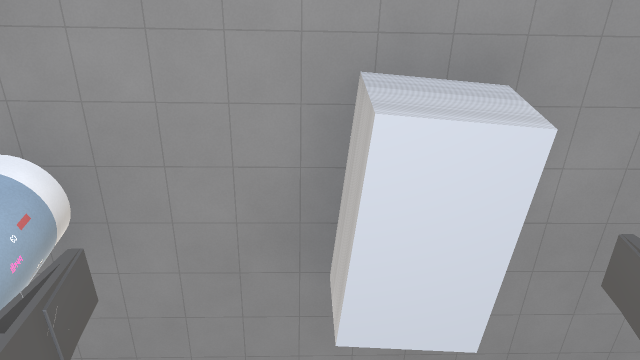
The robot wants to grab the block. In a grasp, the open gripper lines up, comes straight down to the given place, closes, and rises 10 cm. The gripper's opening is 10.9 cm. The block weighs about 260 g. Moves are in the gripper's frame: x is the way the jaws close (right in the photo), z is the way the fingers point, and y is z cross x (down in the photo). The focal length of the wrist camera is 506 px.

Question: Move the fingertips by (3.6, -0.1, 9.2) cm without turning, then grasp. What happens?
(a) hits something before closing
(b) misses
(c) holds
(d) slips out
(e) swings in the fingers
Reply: c
